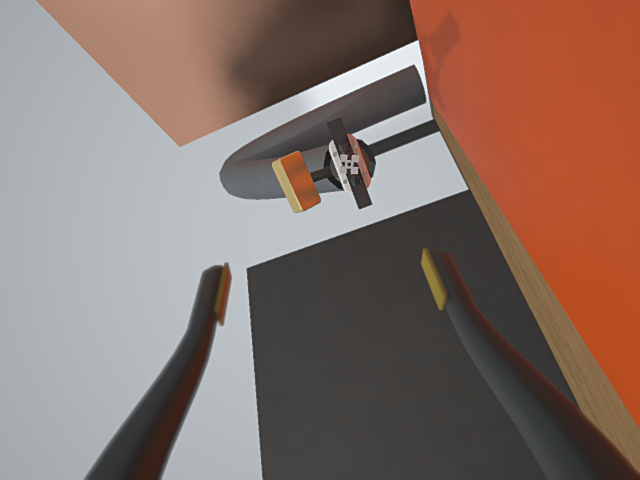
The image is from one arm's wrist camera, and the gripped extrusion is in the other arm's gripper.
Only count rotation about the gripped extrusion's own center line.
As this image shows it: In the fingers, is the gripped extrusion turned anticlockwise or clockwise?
clockwise
